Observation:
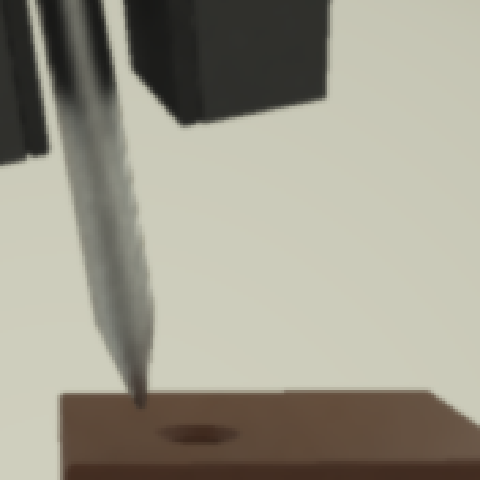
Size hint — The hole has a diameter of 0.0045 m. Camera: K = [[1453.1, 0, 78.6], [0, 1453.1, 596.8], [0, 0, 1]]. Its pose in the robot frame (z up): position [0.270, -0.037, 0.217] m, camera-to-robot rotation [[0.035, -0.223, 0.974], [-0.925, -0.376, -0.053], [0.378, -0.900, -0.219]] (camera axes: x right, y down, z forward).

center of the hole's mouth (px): [197, 433]
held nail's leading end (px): [141, 408]
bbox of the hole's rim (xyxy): [165, 427, 230, 440]
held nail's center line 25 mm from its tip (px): [72, 19]
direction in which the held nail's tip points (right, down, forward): [0.19, 0.92, 0.33]
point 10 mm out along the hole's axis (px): [201, 286]
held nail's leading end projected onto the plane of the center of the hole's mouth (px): [141, 435]
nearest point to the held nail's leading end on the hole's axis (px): [198, 406]
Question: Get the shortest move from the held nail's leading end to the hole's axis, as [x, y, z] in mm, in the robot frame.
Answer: [0.7, -3.6, 1.5]
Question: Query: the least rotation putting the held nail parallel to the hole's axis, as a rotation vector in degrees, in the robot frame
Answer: [10, 2, 0]
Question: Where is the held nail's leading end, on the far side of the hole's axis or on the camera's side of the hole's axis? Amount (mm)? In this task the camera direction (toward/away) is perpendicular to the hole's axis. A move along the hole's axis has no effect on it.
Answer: camera's side, 0.8 mm
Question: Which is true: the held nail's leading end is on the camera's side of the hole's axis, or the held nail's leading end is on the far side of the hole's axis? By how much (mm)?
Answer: camera's side, 0.8 mm
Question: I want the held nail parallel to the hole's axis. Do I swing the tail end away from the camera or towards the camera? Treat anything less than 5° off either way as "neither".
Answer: neither
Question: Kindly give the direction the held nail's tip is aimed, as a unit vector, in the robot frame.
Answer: [0.13, -0.54, -0.83]
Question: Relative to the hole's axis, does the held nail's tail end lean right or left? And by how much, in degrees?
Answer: left, 10°
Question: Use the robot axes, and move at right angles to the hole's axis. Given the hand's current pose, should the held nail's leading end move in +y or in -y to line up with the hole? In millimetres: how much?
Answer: -y, 3.6 mm
